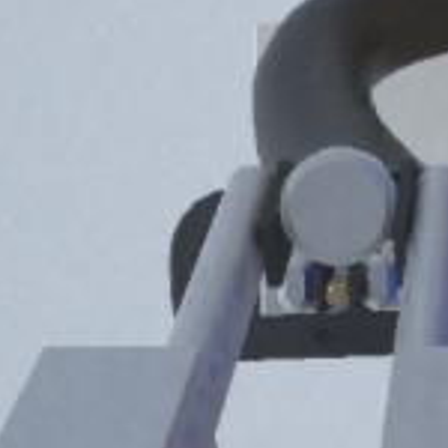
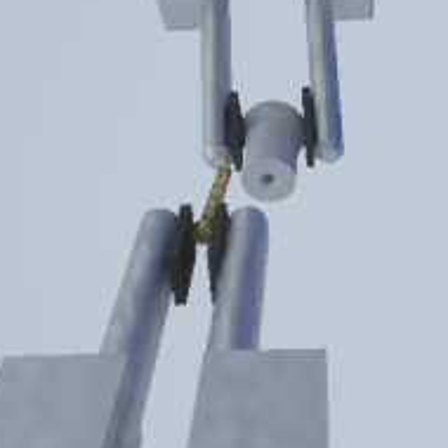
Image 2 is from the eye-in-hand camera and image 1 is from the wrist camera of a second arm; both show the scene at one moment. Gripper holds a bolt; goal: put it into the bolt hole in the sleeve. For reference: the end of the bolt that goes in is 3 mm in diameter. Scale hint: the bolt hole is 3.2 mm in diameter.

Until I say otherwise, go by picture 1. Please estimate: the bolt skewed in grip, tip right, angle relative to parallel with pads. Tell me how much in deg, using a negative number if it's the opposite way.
+5

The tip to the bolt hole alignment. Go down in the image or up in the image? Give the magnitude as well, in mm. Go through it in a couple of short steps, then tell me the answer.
Tip at (334, 297), bolt hole at (351, 191)
Gap along the axis ≈ 24.3 mm
Pushed straight in, it lands at (320, 326)
Its miss has a component of 134.0 px down in the image
Scale that way ≈ 6.3 px/mm
Offset = 134.0 / 6.3 = 21.3 mm
So: 21.3 mm up

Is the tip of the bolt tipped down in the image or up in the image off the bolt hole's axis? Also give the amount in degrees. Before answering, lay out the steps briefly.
Tip at (334, 297)
20 mm back along its center line: (338, 289)
If it were straight, that would be at (344, 278)
The difference has a component of 11.1 px down in the image
At about 5.09 px/mm, that's 11.1 / 5.09 = 2.2 mm
Its tail end leans asin(2.2 / 20) = 6° that way, so its tip points up in the image
So: 6° up

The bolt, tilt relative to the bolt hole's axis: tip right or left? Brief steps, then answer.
Tip at (334, 297)
20 mm back along its center line: (338, 289)
If it were straight, that would be at (344, 278)
The difference has a component of 6.3 px left
At about 5.19 px/mm, that's 6.3 / 5.19 = 1.2 mm
Its tail end leans asin(1.2 / 20) = 3° that way, so its tip points right
So: right

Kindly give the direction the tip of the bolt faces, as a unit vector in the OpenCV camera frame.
[0.12, 0.00, -0.99]

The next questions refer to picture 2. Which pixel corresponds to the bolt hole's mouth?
(268, 180)

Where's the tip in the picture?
(225, 170)

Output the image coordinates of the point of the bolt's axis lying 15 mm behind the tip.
(212, 209)

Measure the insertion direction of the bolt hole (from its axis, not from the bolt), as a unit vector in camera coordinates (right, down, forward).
[-0.02, -0.63, 0.78]

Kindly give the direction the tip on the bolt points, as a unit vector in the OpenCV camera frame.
[0.05, -0.54, 0.84]

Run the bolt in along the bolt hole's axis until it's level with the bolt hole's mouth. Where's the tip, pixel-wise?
(235, 105)
